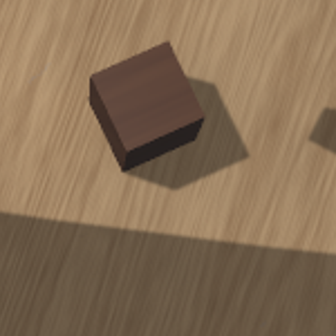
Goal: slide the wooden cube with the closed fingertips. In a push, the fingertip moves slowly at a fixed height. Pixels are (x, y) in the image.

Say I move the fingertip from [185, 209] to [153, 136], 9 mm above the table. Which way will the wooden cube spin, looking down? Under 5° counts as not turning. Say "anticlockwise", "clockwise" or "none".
none
